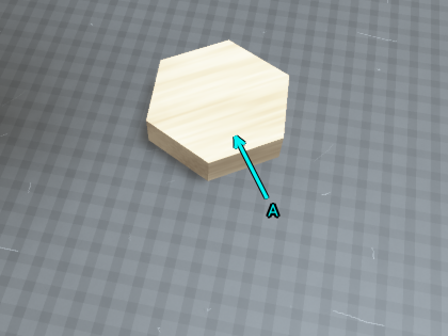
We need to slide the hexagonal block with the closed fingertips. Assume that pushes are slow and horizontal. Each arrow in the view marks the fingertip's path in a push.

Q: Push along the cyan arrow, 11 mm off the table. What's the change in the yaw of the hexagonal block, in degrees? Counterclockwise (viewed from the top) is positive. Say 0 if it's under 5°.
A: 0

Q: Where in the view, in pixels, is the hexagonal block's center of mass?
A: (218, 107)

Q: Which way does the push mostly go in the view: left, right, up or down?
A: up
